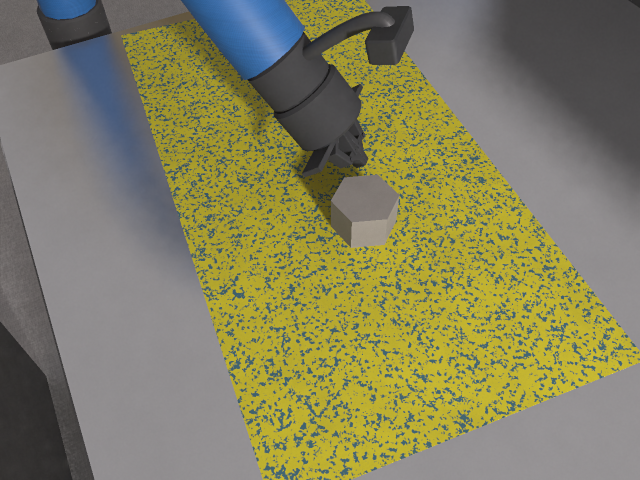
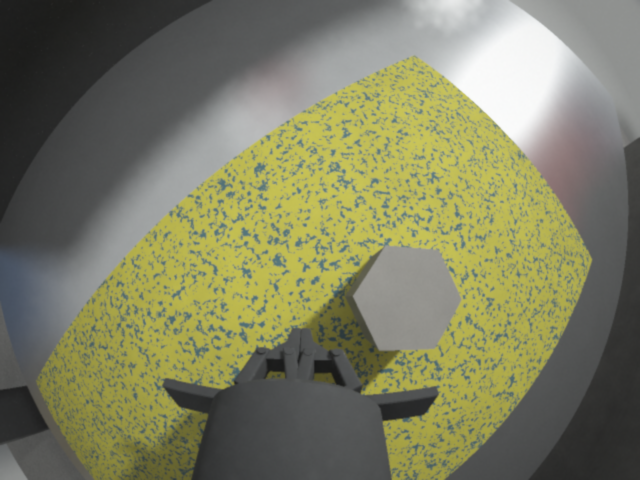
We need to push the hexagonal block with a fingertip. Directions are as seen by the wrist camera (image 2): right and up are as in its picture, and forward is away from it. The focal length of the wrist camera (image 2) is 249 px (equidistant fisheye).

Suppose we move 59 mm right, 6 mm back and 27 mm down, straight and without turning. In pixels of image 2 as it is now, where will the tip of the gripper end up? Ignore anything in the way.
(392, 373)

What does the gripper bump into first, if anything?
Nothing
